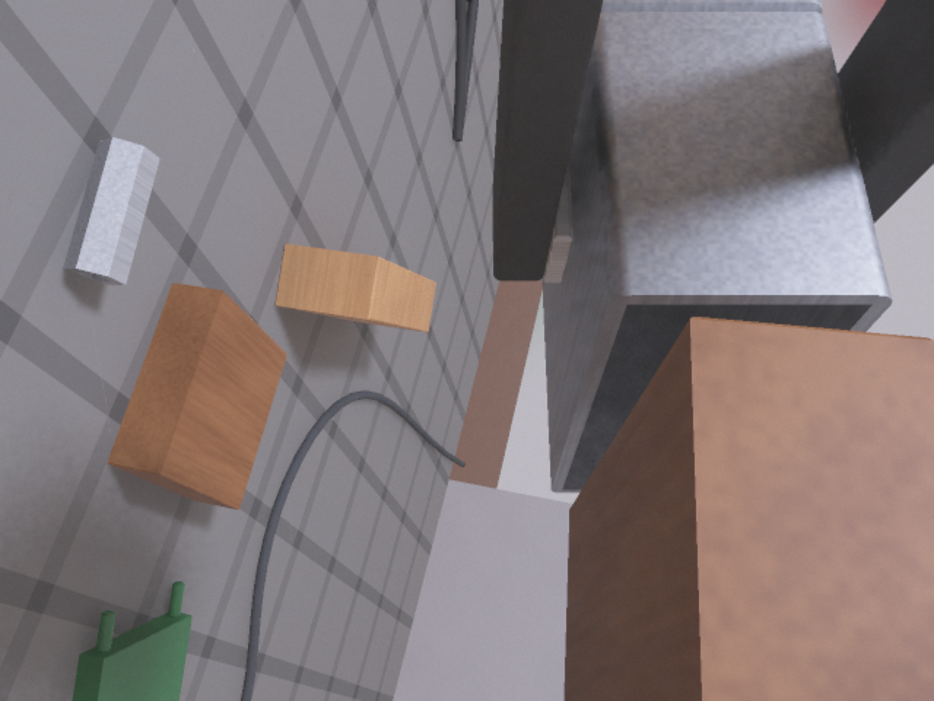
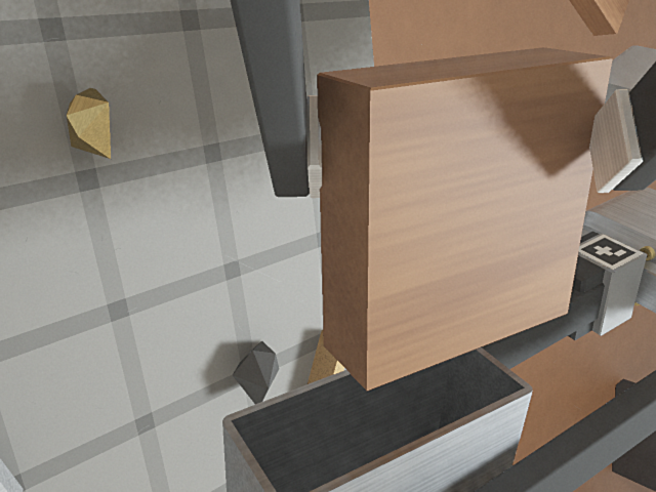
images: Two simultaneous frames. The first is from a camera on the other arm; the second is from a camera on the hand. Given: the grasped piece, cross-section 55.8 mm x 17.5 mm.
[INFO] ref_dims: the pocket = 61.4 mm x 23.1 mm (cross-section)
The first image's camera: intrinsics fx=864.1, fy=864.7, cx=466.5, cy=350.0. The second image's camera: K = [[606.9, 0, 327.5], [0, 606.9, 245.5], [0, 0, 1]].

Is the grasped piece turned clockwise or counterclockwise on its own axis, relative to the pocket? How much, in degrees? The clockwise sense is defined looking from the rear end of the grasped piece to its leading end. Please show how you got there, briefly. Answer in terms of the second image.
Across its leading end, its midline runs from (343, 368) to (538, 298)
Matched to the pocket, that would run from (347, 372) to (534, 296)
So it's rolled about 3° clockwise
Answer: Clockwise, 3°

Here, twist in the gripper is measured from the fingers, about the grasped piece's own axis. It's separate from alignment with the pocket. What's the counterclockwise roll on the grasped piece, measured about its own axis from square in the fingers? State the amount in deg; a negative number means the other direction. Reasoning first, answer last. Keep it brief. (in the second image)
Across its leading end, its midline runs from (343, 368) to (538, 298)
Square in the fingers, that would run from (326, 332) to (572, 328)
So it's rolled about 29° counterclockwise
Answer: 29

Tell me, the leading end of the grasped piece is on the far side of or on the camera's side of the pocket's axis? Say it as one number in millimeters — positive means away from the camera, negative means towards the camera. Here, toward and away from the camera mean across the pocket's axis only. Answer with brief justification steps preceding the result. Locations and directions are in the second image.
The second image: leading end at (449, 330), pocket at (384, 403)
The first image: leading end at (698, 445), pocket at (677, 420)
Let g be the gap along the axis, d the offset away from the second image's camera, and s the offset to the right in the second image
s ≈ 11.8 mm
In the second image it looks 17.9 mm out along the axis: 0.74 g + 0.68 d - 0.04 s = 17.9
In the first image it looks 2.7 mm out along the axis: 0.94 g - 0.3 d - 0.18 s = 2.7
Solving: g = 10.2 mm, d = 15.9 mm
Answer: 15.9

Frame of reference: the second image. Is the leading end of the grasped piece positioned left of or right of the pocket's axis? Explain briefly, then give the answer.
Leading end at (449, 330), pocket at (384, 403)
Gap along the axis ≈ 10.2 mm
Pushed straight in, it lands at (444, 365)
Its miss has a component of 53.3 px right
Scale that way ≈ 4.52 px/mm
Offset = 53.3 / 4.52 = 11.8 mm
Answer: Right

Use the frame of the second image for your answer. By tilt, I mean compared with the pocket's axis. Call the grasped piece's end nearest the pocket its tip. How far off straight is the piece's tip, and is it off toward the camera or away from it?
2°, toward the camera

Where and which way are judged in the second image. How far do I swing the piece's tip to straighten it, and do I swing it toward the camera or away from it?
2°, away from the camera
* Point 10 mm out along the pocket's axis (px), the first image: (686, 498)
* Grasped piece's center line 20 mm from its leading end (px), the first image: (706, 655)
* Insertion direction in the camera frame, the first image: [0.00, -0.90, 0.43]
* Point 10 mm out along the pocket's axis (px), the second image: (388, 367)
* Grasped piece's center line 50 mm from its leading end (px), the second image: (467, 110)
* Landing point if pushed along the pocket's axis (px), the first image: (687, 354)

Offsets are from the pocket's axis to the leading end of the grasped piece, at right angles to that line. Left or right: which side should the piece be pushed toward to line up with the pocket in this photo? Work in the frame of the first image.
left

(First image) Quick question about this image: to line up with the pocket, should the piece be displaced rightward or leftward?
It should be displaced leftward.

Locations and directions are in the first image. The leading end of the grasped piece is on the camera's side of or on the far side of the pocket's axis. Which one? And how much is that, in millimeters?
Camera's side, 19.9 mm

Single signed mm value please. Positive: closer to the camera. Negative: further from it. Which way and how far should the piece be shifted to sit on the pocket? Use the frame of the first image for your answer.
-19.9
